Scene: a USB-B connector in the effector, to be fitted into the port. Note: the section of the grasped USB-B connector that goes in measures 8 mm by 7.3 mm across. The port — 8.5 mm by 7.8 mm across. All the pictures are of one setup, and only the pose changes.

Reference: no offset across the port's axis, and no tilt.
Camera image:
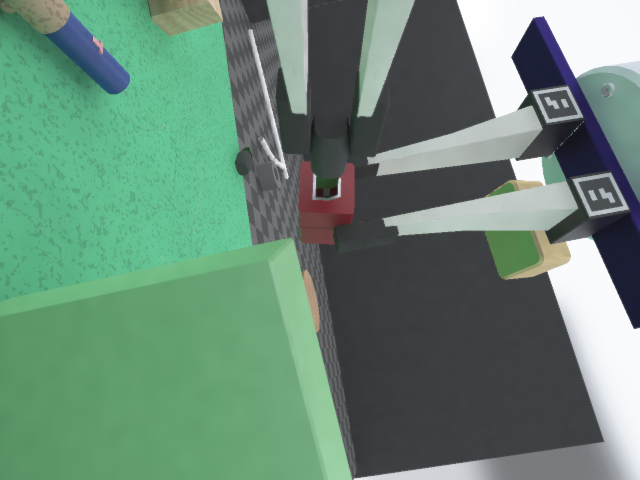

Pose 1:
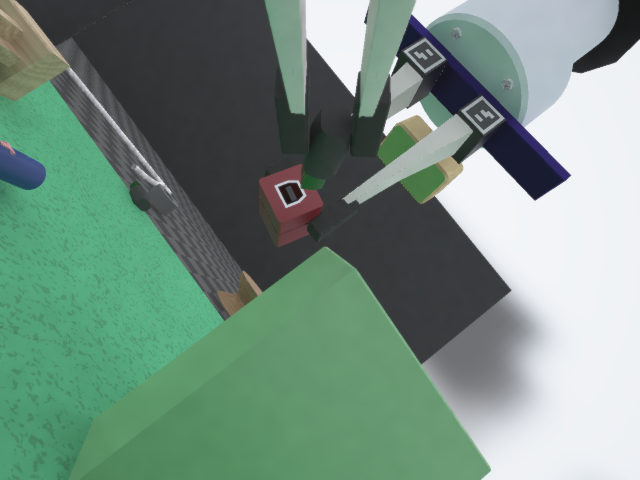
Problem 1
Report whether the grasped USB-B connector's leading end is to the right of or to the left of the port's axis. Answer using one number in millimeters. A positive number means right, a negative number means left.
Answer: 6

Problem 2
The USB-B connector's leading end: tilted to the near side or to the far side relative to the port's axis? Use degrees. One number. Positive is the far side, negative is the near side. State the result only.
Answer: -5
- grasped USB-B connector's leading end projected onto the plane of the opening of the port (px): x=304, y=207
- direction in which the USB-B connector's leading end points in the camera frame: [-0.26, 0.38, 0.89]

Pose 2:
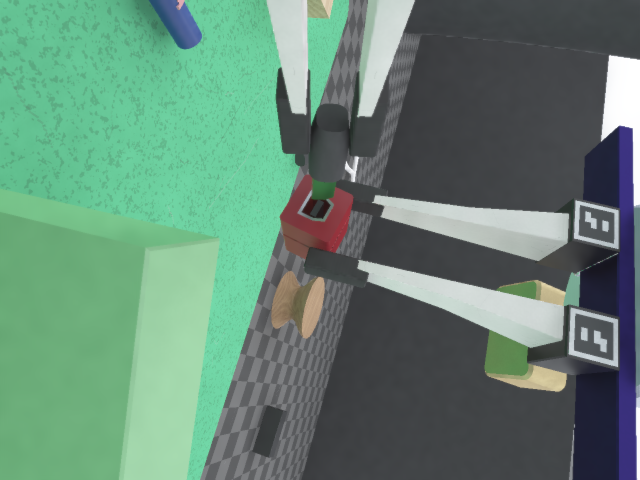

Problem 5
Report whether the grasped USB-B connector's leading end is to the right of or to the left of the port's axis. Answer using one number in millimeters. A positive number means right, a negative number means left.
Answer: 2

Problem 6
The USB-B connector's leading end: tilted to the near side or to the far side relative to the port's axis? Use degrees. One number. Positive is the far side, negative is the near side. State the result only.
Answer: -12
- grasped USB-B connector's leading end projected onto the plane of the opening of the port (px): x=322, y=199
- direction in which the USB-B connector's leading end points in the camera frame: [-0.10, 0.53, 0.84]

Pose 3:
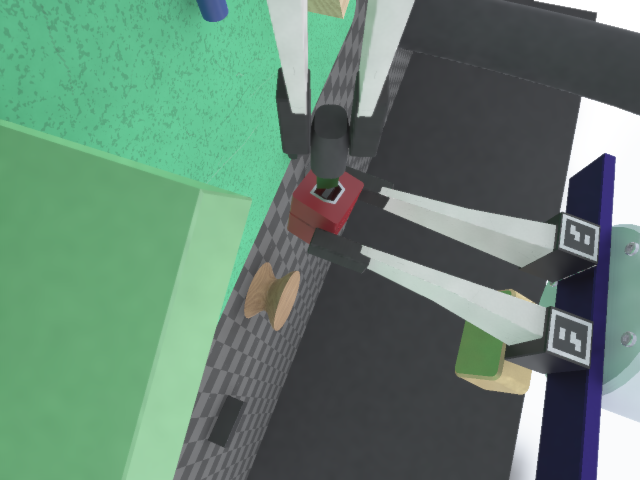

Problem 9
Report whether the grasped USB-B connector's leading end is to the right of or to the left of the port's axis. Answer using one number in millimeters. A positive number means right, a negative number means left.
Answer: -2

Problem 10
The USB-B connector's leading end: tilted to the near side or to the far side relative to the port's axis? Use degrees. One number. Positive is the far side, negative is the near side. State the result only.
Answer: 2
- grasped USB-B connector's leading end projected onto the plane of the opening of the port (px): x=323, y=190
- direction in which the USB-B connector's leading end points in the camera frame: [-0.03, 0.35, 0.94]

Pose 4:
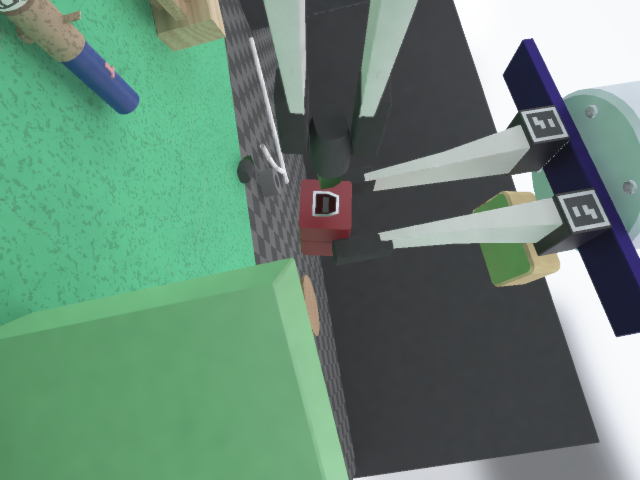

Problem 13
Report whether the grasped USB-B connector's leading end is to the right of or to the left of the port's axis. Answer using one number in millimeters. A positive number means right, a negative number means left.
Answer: 0

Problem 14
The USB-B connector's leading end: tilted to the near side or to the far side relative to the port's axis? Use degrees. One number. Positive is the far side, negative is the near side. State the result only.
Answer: 1
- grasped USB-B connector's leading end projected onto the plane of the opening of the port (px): x=327, y=199
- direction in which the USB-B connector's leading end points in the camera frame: [-0.01, 0.34, 0.94]

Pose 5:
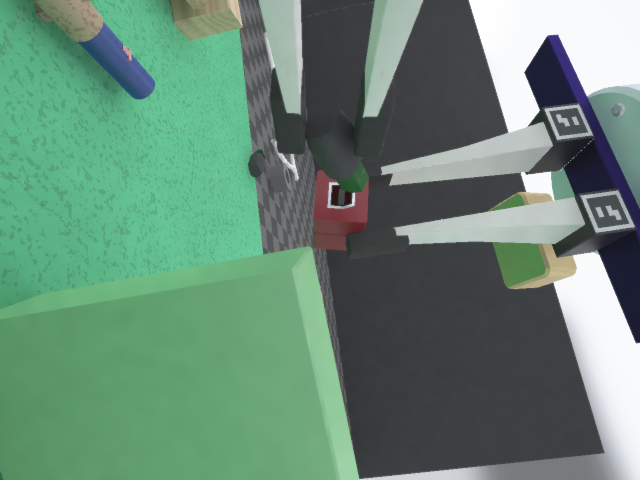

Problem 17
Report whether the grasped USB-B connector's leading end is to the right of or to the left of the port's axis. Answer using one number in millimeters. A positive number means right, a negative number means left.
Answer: 4

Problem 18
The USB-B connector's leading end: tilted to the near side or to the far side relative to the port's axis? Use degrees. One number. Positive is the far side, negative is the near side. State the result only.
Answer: -2
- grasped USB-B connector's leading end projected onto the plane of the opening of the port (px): x=353, y=200
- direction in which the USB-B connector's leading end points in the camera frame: [0.36, 0.43, 0.83]
